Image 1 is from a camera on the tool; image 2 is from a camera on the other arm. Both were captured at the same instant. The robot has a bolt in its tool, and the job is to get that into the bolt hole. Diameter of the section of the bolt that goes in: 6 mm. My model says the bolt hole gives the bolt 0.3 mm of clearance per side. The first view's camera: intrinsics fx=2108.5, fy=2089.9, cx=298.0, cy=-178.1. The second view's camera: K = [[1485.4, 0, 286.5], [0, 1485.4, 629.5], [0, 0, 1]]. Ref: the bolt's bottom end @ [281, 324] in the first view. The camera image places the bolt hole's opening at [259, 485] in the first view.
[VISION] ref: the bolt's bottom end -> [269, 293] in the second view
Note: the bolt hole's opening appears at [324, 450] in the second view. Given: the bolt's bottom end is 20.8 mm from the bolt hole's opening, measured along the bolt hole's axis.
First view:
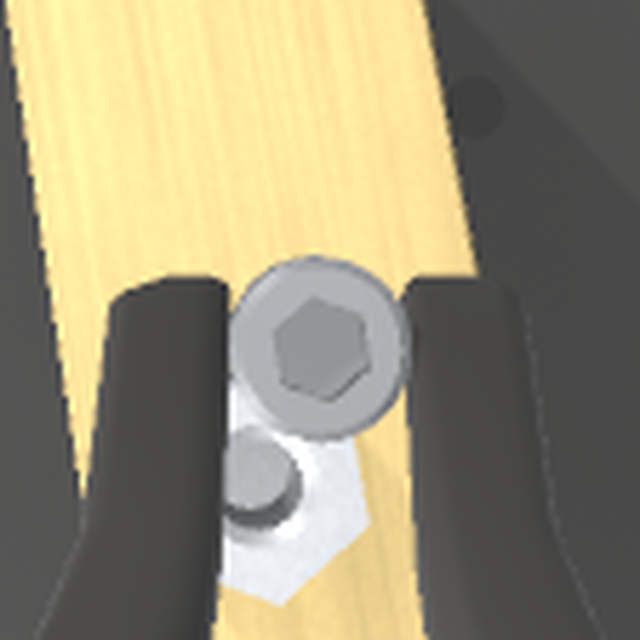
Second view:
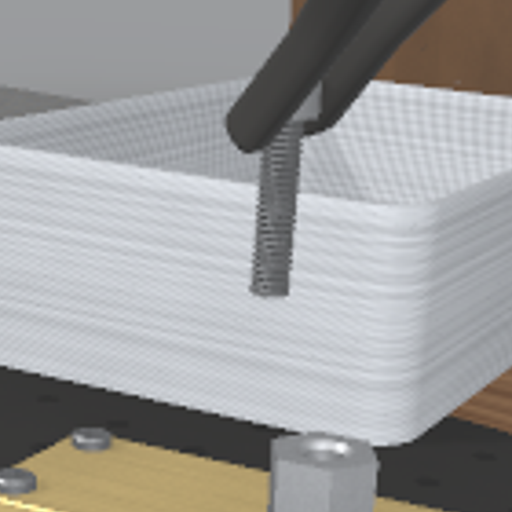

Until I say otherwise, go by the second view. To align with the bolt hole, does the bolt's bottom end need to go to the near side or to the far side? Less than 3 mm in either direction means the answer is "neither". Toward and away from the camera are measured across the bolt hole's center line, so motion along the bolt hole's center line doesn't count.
Near side
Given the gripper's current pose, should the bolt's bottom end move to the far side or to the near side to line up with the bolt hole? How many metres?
0.0069 m to the near side
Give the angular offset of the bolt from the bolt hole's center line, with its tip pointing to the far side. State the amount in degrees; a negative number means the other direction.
0
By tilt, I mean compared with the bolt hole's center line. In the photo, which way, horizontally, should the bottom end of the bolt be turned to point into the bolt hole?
Right
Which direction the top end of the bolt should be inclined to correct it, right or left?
It should be inclined to the left.
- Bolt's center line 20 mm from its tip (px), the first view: [306, 339]
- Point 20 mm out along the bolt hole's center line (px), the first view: [273, 513]
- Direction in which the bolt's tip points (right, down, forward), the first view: [-0.08, 0.19, 0.98]
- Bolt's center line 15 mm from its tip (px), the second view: [278, 187]
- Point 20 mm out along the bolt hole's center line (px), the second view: [335, 315]
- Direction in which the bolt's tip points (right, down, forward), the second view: [-0.09, 0.89, 0.45]
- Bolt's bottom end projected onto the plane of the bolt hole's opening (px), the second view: [261, 430]
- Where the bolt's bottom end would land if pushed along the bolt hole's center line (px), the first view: [266, 320]
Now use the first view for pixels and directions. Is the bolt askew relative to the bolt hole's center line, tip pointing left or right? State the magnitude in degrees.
1 deg left
